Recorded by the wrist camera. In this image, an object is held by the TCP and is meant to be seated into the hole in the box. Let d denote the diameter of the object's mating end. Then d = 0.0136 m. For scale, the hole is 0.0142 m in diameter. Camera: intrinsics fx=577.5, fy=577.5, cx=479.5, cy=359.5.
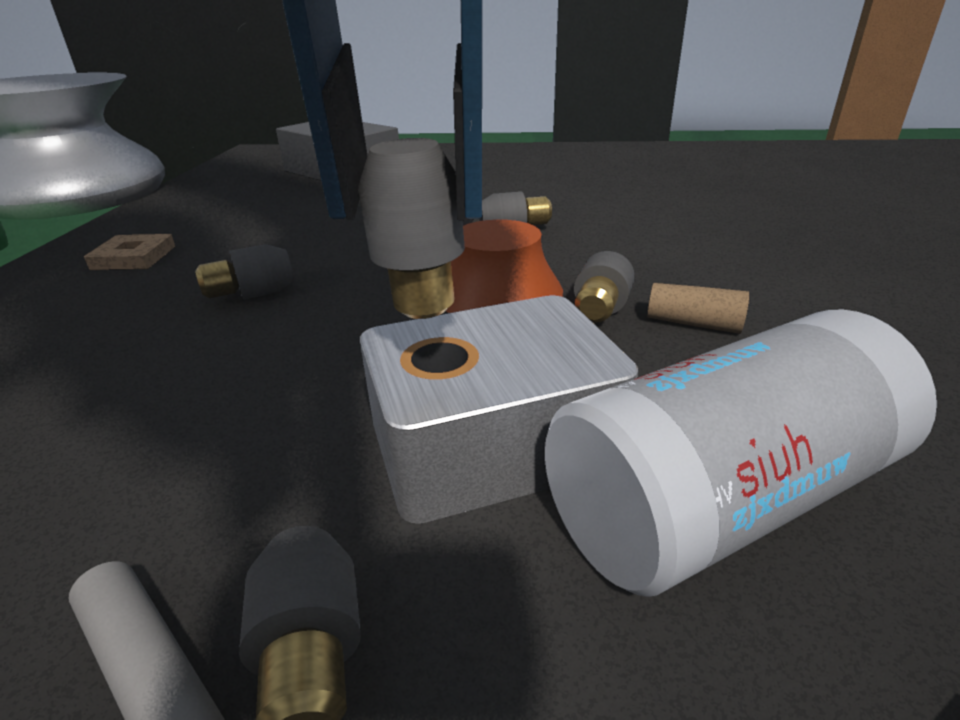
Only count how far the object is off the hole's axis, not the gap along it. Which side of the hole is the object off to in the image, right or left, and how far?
Left, 2 mm

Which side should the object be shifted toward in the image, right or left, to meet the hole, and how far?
Right, 2 mm

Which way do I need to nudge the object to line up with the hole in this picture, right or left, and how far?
Right, 2 mm

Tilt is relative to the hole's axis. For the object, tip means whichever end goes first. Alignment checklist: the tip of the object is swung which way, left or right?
right

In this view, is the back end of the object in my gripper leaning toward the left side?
Yes

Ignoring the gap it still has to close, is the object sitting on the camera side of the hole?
Yes

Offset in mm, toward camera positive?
4 mm
